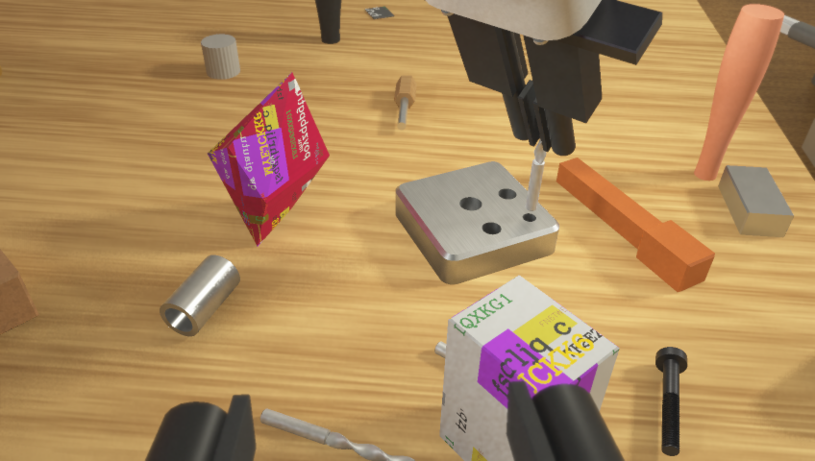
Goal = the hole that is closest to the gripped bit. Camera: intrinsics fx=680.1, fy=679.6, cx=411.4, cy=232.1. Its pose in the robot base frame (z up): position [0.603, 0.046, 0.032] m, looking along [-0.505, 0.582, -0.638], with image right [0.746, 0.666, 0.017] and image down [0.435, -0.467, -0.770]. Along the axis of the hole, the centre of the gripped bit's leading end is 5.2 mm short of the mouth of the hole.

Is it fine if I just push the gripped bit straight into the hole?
Yes. It's lined up and straight, so guide it straight in.
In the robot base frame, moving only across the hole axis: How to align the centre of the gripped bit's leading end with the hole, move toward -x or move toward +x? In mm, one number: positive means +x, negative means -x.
0.0
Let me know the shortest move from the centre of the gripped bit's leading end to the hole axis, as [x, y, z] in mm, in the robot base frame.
[0.0, -0.1, 0.0]
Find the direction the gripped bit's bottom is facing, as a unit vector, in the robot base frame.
[0.00, 0.00, -1.00]
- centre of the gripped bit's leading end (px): x=530, y=208
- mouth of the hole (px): x=529, y=217
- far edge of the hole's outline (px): x=530, y=213
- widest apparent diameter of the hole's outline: 14 px
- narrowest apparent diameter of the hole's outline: 8 px
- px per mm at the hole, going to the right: 2.2
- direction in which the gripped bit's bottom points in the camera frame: [-0.02, 0.77, 0.64]
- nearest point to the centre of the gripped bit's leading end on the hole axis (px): x=530, y=208
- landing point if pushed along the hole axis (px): x=529, y=217
